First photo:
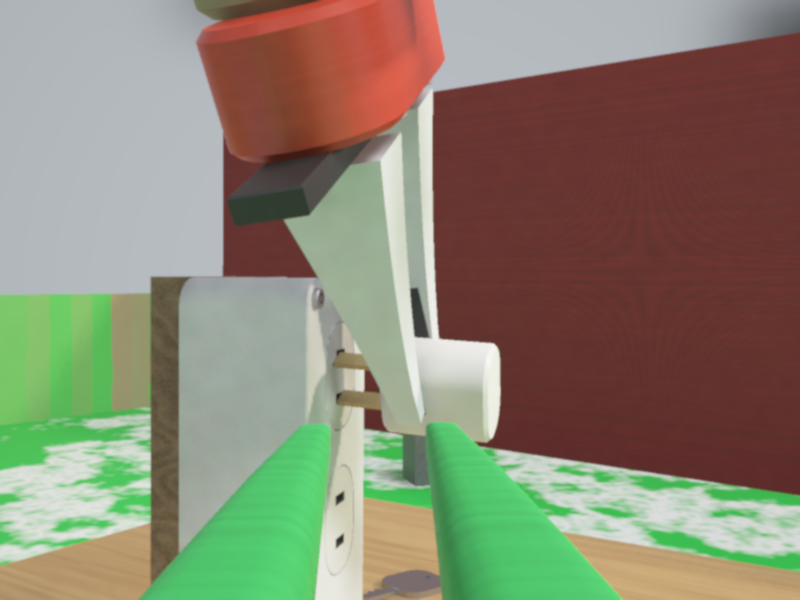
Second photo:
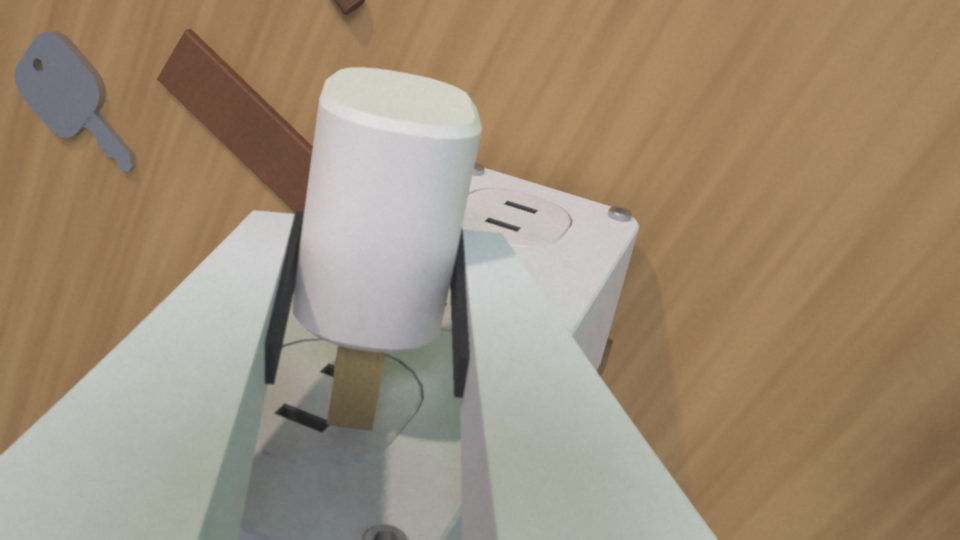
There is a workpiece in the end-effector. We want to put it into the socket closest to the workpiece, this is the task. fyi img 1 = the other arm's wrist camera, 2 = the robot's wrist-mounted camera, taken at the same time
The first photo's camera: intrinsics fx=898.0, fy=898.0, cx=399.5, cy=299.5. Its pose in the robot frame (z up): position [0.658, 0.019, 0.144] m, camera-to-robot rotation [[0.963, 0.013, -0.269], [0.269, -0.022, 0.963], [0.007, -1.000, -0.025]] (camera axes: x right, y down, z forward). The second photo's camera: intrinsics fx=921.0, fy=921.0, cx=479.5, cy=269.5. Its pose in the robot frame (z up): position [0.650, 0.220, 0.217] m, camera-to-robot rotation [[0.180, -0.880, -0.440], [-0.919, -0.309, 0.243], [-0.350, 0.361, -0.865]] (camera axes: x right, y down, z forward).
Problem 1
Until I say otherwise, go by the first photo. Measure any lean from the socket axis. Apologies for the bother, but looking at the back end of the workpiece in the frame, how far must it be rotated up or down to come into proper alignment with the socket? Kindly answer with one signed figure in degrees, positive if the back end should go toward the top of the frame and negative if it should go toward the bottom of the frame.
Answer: +3°

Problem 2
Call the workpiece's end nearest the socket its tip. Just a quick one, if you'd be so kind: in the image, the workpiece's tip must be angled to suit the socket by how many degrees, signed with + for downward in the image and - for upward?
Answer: +3°

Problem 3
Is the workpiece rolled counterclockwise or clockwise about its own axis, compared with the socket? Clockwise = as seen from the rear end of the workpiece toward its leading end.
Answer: counterclockwise

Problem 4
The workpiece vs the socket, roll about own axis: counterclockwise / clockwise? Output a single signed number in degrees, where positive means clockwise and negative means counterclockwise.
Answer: -25

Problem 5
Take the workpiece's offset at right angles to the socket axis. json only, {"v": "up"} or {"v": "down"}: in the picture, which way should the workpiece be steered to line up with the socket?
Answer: {"v": "up"}

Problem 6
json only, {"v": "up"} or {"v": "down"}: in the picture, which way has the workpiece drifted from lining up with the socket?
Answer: {"v": "down"}

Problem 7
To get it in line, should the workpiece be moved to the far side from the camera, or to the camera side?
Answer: To the far side from the camera, 4.0 mm.

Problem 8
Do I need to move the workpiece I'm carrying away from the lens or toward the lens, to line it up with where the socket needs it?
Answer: I need to move it away from the lens.
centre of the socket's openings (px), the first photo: (340, 375)
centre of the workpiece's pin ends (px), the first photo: (337, 378)
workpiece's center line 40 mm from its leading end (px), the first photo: (473, 391)
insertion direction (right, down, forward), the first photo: [-0.96, -0.01, 0.27]
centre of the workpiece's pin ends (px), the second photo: (351, 401)
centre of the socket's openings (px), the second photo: (325, 396)
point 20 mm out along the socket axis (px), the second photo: (341, 275)
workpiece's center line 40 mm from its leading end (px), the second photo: (396, 138)
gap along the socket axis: 0.5 mm
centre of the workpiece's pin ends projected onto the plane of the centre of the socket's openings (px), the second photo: (351, 404)
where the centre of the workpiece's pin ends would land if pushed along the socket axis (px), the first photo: (336, 378)

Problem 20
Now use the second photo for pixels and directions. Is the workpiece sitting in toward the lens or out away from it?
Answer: in

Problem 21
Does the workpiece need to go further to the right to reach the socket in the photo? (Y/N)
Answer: N

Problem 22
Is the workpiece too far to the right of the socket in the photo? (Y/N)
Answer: Y
